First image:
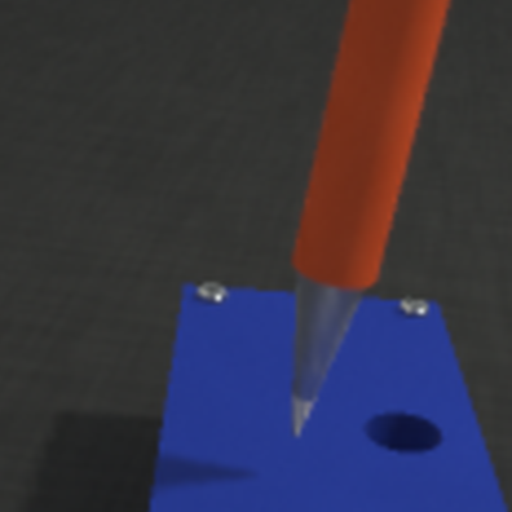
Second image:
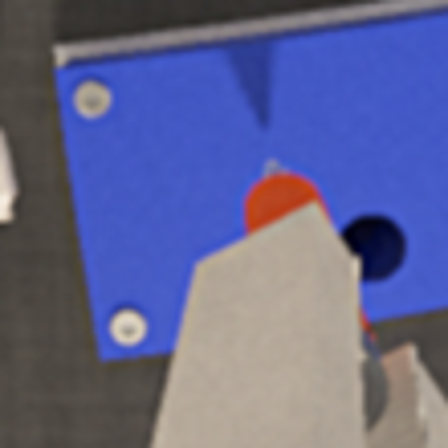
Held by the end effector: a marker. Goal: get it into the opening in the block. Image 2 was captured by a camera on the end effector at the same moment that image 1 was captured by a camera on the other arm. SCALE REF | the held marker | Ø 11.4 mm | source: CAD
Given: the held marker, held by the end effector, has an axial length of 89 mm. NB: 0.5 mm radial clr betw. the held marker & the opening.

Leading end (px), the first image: (294, 433)
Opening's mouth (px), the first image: (403, 432)
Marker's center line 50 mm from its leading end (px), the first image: (376, 96)
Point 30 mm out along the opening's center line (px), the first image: (428, 255)
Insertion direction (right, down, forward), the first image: [-0.10, 0.90, 0.41]
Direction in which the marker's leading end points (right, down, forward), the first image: [-0.21, 0.87, 0.43]
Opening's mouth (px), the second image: (371, 248)
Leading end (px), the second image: (272, 164)
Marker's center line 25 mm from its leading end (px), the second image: (283, 208)
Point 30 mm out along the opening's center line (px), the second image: (404, 289)
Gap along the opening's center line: 7.1 mm
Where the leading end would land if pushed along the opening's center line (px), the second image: (268, 158)
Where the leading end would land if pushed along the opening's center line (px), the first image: (290, 476)
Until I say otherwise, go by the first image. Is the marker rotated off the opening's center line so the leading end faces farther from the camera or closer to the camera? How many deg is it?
Farther, 1.2 degrees
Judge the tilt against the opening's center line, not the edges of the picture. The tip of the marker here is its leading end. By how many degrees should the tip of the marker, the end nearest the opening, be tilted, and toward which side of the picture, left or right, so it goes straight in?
6.9° to the right
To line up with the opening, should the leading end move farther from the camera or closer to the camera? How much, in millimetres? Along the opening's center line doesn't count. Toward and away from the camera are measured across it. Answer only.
Farther, 17.2 mm
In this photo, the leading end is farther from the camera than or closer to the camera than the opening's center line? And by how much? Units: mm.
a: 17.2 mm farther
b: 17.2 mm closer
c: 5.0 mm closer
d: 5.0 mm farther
b
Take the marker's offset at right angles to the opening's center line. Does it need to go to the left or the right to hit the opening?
right
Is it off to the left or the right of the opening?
left
